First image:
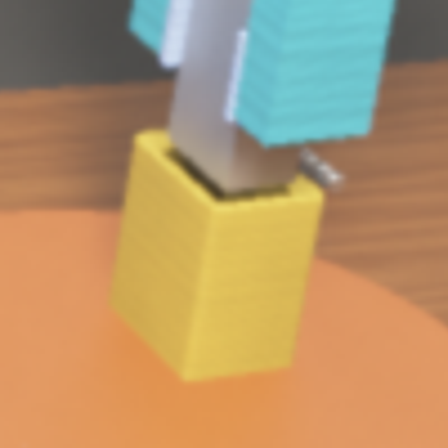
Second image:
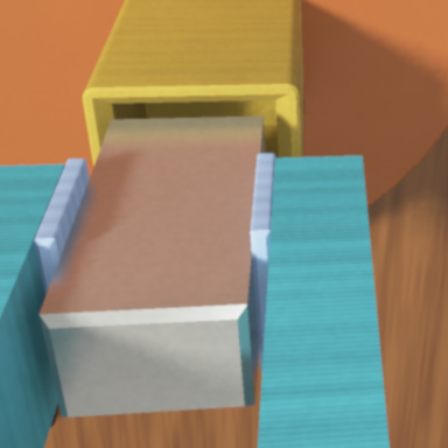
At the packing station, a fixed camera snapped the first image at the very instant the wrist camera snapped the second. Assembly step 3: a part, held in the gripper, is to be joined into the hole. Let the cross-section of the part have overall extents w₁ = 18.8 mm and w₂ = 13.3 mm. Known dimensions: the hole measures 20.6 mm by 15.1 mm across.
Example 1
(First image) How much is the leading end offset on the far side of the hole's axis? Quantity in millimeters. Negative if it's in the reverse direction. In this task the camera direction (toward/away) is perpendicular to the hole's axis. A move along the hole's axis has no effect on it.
-1
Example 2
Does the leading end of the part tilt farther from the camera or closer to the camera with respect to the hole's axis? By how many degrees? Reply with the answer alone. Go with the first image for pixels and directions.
0°
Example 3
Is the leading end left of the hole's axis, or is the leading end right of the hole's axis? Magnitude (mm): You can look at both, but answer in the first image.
0 mm
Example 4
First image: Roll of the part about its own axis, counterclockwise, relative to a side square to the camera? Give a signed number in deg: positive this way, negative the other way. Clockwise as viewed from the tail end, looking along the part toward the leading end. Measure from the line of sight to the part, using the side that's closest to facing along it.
35
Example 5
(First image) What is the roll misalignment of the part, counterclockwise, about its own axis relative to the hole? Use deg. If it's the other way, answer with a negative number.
0
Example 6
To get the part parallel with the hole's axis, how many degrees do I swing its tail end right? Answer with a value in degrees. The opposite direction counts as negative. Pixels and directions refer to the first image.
0
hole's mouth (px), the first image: (229, 164)
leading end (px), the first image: (230, 165)
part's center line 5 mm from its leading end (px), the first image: (234, 137)
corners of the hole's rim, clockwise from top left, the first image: (157, 140), (236, 131), (301, 188), (221, 198)
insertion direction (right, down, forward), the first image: [-0.14, 0.94, 0.32]
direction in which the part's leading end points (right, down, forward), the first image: [-0.14, 0.94, 0.32]
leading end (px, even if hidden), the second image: (193, 158)
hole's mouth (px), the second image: (198, 158)
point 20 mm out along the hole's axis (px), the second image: (179, 253)
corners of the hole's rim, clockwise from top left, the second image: (109, 110), (275, 106), (280, 203), (124, 209)
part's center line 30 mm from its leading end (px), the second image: (162, 312)
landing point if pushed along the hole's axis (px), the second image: (193, 157)
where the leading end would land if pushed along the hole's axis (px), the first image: (229, 165)
